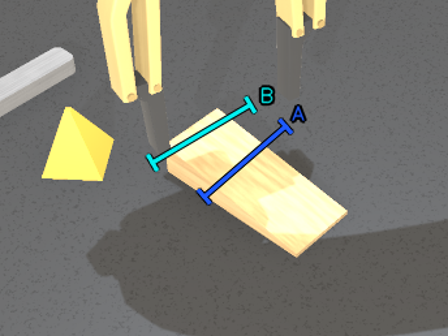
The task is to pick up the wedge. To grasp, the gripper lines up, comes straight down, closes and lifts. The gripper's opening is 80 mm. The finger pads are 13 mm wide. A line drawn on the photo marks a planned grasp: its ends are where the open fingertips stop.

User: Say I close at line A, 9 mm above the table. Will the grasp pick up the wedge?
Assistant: Yes.
